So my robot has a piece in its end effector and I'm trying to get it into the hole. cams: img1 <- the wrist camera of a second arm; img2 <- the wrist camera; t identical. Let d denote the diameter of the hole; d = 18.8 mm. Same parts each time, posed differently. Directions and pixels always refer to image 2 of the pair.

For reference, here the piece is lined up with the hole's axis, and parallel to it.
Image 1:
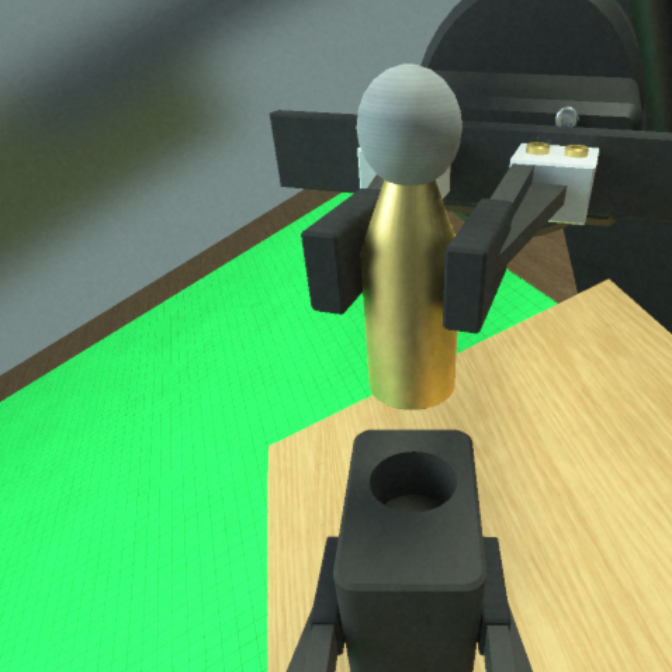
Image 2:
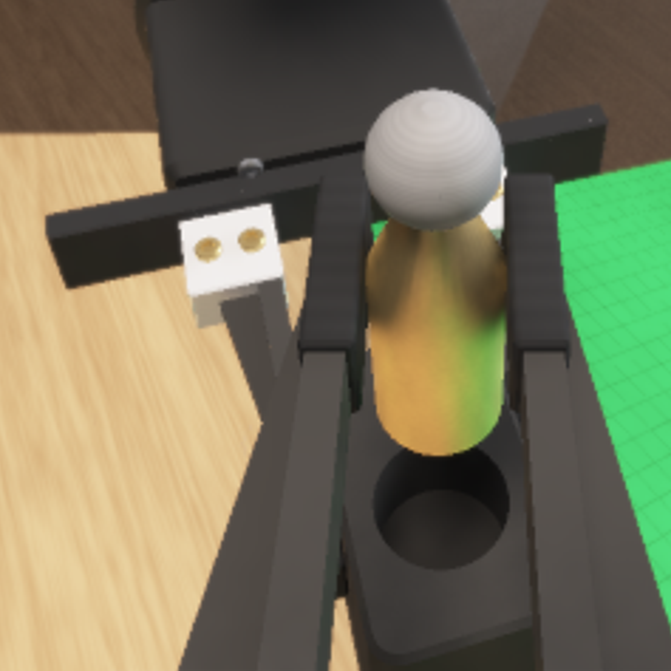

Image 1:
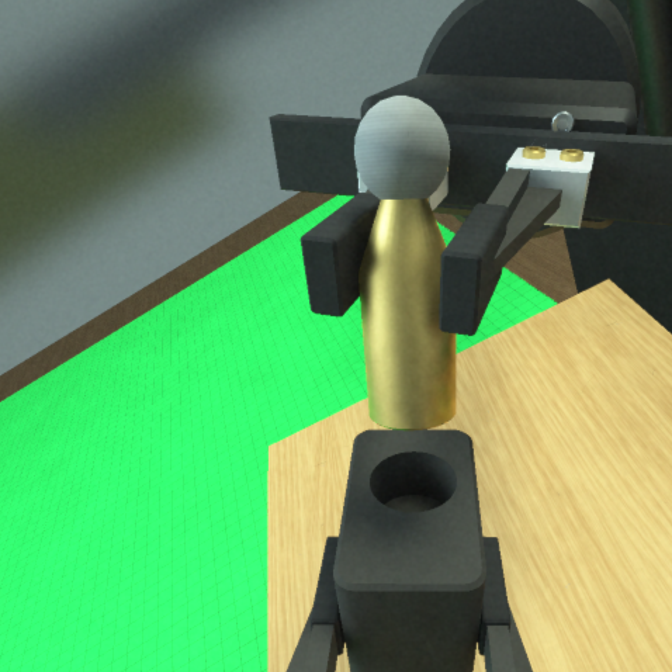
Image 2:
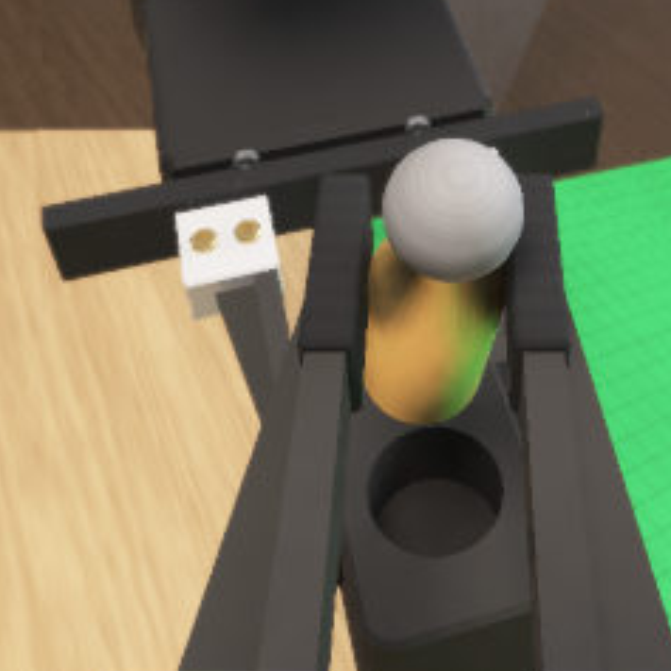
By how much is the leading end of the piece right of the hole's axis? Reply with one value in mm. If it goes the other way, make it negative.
-1.3
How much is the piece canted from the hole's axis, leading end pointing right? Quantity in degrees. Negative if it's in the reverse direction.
-5.3
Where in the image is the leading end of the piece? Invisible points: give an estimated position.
[421, 364]

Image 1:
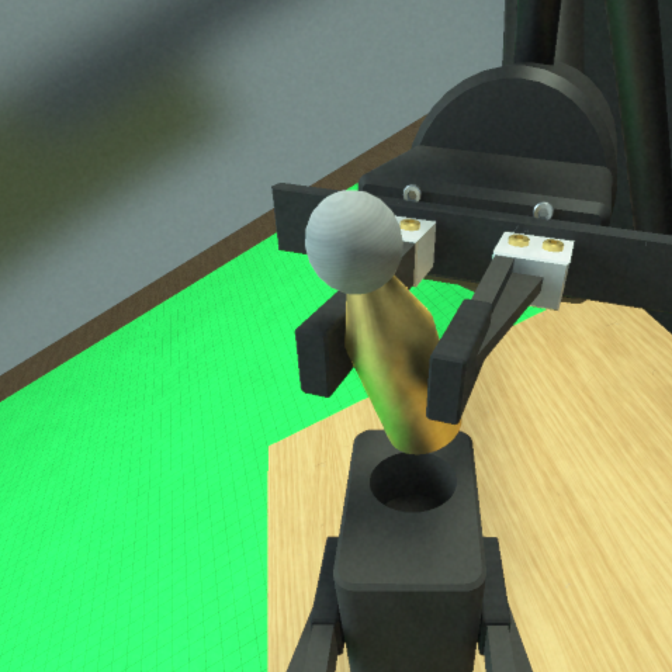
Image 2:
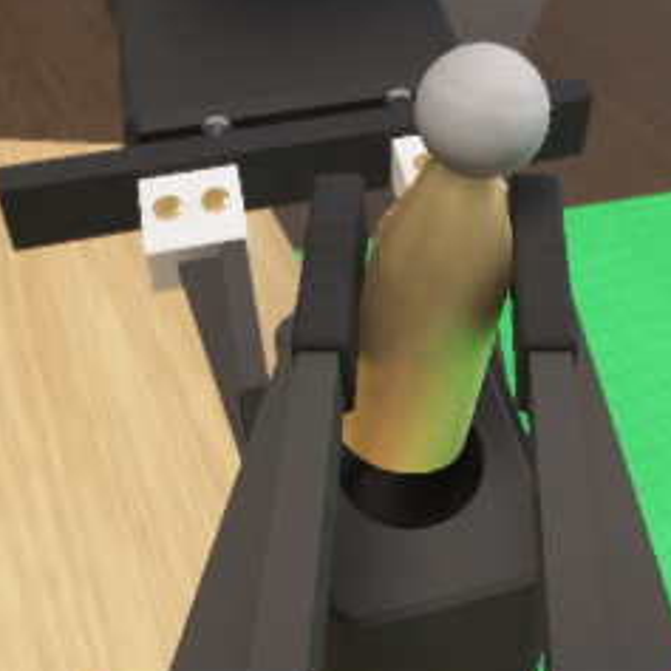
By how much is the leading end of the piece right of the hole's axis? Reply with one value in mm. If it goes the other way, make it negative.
-1.5
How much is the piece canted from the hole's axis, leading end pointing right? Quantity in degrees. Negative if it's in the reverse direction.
-11.5
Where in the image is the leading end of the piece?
[398, 425]

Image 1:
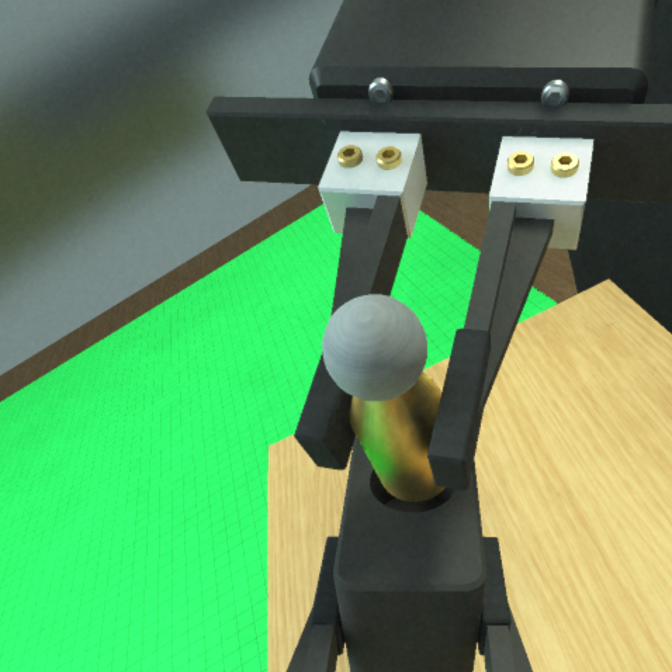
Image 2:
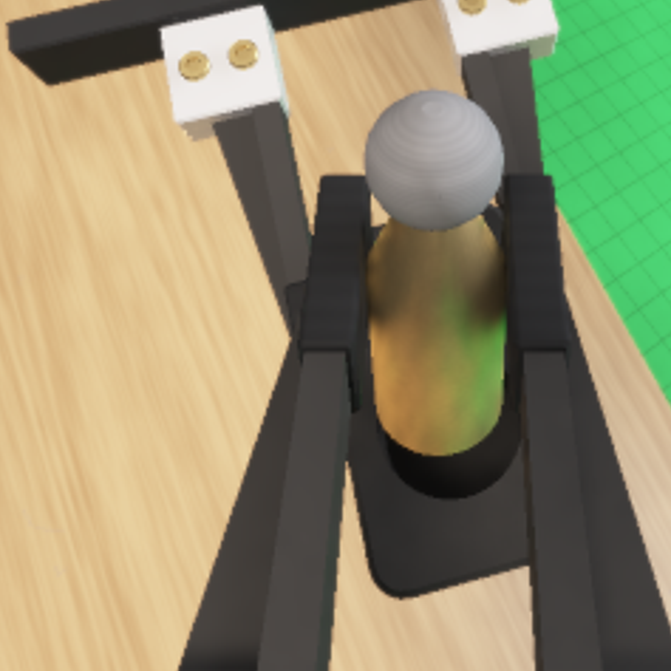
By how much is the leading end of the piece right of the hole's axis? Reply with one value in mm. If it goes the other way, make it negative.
-1.1
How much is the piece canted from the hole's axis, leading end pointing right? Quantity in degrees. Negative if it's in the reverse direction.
-1.2
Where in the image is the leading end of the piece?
[438, 398]
